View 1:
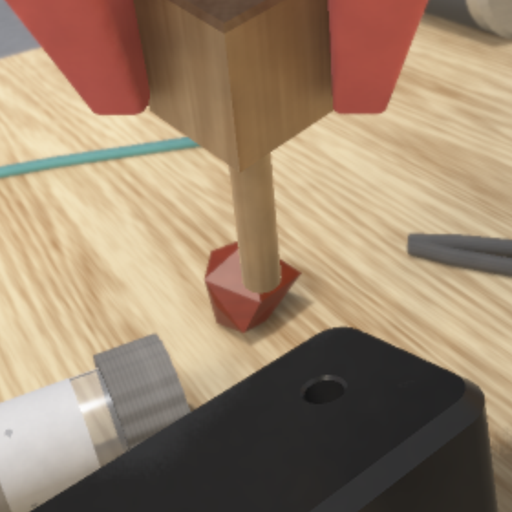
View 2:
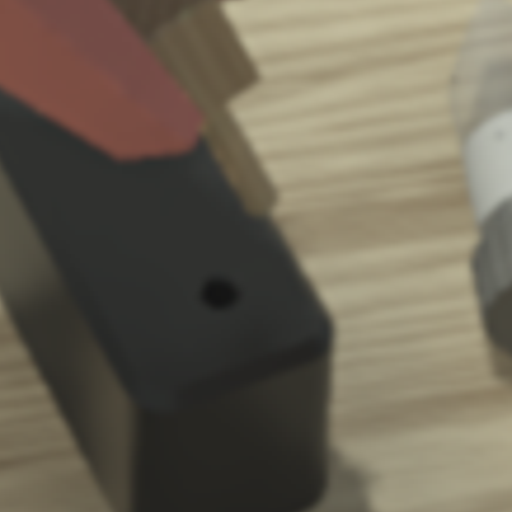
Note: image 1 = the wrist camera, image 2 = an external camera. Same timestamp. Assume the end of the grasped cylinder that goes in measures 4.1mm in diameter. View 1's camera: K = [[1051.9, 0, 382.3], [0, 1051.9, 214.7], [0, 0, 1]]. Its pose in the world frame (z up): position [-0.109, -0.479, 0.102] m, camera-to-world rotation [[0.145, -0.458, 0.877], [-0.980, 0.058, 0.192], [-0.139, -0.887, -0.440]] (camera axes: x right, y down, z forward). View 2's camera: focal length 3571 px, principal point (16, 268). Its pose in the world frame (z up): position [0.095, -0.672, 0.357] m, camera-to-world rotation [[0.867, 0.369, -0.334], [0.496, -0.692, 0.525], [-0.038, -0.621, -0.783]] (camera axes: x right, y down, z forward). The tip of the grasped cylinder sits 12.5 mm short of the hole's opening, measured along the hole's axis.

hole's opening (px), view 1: (323, 389)
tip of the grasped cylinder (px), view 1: (261, 278)
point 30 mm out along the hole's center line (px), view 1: (271, 129)
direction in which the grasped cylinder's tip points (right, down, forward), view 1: [-0.01, 0.71, 0.71]
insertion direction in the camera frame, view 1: [0.14, 0.89, 0.44]
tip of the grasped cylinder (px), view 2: (262, 200)
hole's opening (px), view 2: (219, 292)
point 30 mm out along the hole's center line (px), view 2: (221, 119)
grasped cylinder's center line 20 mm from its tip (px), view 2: (200, 93)
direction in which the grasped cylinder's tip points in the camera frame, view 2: [0.38, 0.56, 0.74]
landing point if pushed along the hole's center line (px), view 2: (260, 269)
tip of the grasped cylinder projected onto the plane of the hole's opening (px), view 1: (283, 376)

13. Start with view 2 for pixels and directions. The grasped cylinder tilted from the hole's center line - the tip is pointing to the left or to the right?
right

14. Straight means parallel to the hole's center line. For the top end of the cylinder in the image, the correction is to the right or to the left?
right

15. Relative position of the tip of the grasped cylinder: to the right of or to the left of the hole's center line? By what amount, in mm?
right, 5 mm

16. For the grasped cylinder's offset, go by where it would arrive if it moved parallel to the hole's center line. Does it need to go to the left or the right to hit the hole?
left

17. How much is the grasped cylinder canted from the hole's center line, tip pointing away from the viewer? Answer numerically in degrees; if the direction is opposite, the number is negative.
2.3

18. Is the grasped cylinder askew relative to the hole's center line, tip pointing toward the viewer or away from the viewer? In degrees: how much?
away, 2.3 deg

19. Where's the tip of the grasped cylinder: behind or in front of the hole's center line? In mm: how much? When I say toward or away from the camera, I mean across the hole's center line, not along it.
behind, 3 mm

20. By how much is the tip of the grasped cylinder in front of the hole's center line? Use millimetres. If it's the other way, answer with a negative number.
-3
